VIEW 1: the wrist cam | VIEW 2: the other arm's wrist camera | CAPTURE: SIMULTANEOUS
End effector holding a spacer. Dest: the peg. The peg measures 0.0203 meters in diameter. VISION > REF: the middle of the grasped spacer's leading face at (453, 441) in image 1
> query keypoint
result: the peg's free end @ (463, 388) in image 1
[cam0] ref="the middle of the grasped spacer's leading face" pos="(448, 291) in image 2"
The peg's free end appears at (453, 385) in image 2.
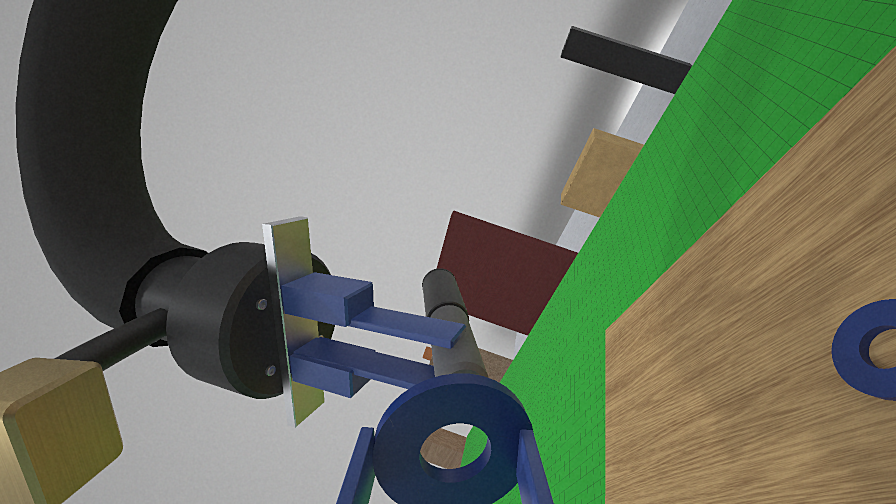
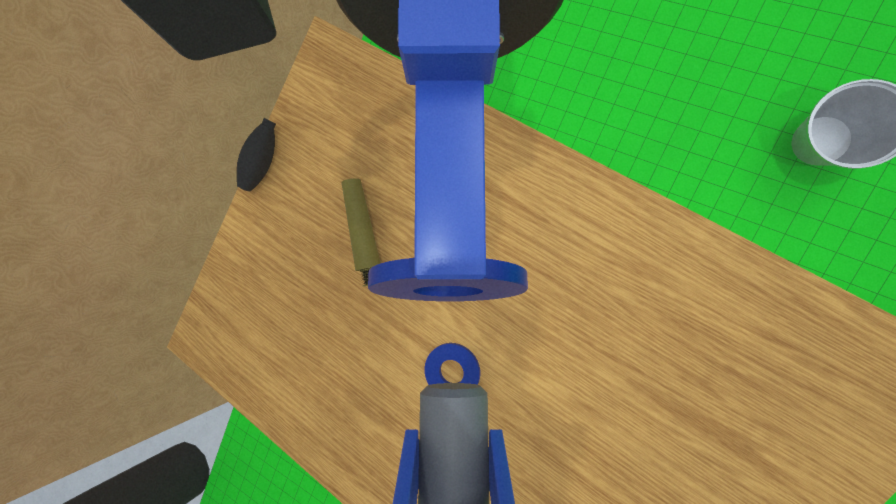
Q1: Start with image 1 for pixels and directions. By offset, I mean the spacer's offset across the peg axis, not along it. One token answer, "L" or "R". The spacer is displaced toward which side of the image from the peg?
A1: L

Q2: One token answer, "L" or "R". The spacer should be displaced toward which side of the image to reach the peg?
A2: R

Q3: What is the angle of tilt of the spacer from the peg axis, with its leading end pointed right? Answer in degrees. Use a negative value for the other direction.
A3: -1

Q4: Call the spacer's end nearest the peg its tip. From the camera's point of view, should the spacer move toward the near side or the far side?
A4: Toward the far side.

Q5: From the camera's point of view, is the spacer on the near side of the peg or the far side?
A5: The near side.
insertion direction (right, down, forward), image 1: [-0.12, -0.29, 0.95]
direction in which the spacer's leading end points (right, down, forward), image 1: [-0.14, -0.29, 0.95]
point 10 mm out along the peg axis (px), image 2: (453, 351)
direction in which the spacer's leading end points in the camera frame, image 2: [0.00, 0.97, -0.23]
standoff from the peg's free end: 27.6 mm
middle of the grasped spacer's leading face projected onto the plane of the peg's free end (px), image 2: (447, 388)
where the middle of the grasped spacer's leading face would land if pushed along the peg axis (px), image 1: (444, 385)
